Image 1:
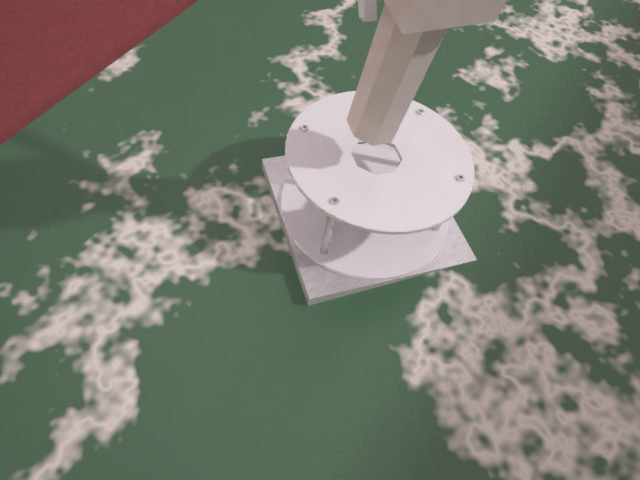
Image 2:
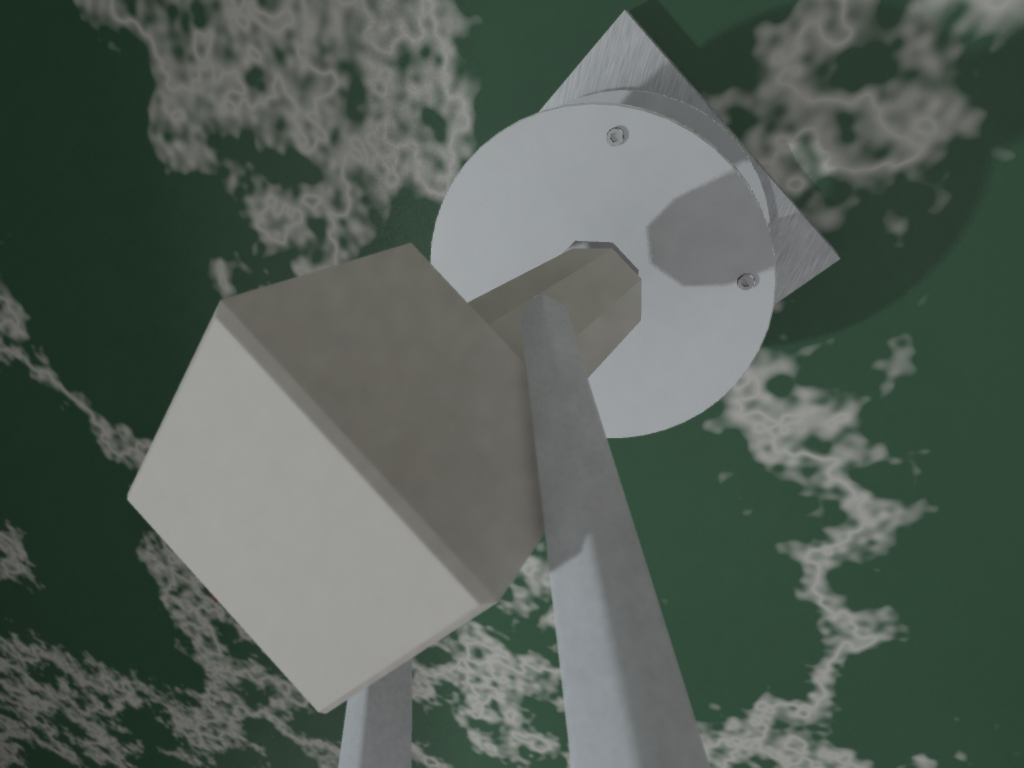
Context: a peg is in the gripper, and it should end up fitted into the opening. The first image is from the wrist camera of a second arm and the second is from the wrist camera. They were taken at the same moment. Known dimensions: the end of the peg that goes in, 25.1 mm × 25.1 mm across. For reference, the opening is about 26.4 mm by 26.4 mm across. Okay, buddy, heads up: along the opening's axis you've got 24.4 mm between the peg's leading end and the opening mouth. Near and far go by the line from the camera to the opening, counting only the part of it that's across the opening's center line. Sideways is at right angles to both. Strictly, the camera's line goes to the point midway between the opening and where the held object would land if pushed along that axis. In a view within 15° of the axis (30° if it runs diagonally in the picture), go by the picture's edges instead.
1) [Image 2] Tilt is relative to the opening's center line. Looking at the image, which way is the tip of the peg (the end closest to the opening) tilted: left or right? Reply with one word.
right
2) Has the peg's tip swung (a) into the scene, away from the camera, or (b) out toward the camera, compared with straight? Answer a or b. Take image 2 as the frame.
a
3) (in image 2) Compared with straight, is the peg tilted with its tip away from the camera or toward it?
It's tilted with its tip away from the camera.
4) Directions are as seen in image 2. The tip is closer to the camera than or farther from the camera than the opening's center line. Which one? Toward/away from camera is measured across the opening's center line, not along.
Closer
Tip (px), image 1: [372, 123]
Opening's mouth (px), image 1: [376, 155]
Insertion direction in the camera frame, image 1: [-0.12, 0.56, 0.82]
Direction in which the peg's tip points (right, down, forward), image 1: [-0.18, 0.43, 0.88]
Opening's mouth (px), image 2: [592, 285]
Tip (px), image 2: [593, 297]
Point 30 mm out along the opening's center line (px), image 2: [568, 324]
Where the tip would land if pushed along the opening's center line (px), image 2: [610, 268]
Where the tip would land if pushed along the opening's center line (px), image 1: [364, 157]
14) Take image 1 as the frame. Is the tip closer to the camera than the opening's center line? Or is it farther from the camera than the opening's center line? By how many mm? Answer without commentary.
Closer, 4 mm
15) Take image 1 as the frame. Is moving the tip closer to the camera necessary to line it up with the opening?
No
